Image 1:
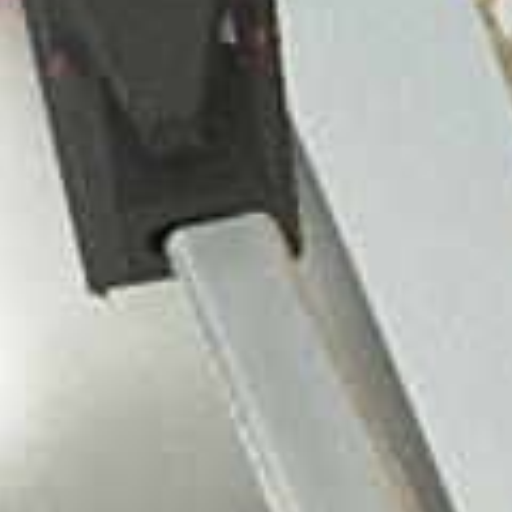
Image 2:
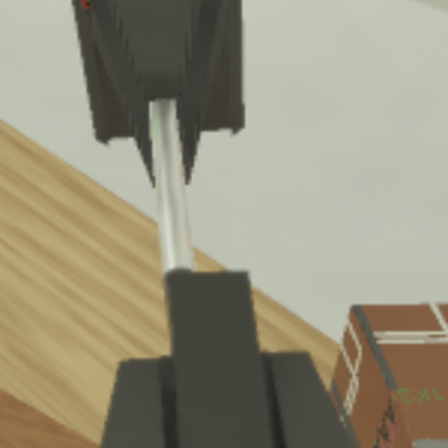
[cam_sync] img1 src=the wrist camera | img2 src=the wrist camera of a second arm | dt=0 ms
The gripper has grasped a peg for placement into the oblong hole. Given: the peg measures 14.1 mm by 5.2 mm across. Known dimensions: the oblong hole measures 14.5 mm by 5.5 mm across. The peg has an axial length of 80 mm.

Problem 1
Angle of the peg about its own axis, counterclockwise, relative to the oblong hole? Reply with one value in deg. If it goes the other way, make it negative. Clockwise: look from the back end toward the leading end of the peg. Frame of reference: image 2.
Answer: -3
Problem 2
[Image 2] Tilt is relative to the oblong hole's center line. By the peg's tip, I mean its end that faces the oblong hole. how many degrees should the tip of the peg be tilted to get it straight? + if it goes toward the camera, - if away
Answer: -8°
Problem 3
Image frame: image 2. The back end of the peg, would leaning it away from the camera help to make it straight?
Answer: No
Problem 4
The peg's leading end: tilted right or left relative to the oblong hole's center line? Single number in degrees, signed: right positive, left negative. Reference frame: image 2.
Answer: 1
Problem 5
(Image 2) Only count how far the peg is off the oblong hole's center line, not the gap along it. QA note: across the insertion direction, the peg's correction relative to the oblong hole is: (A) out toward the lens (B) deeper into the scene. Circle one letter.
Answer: A
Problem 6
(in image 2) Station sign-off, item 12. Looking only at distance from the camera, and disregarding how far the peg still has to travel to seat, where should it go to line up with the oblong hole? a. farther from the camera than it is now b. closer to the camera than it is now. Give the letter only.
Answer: b
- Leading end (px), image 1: (220, 237)
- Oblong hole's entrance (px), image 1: (201, 234)
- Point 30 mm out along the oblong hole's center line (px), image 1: (230, 389)
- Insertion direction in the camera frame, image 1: [-0.16, -0.71, 0.68]
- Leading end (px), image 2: (181, 302)
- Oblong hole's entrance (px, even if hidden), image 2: (207, 319)
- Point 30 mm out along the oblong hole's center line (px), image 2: (194, 189)
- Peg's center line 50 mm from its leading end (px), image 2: (165, 141)
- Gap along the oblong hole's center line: 5.9 mm
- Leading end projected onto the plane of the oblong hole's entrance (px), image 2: (184, 331)
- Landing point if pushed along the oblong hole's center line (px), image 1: (215, 210)
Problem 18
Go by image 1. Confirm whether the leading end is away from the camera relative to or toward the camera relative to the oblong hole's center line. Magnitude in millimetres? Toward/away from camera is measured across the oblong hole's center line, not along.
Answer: Toward, 3.5 mm
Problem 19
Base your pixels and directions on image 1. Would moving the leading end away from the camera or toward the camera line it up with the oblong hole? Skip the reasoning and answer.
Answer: Away
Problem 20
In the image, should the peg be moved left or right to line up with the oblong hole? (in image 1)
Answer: Left
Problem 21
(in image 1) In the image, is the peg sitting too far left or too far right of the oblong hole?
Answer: Right
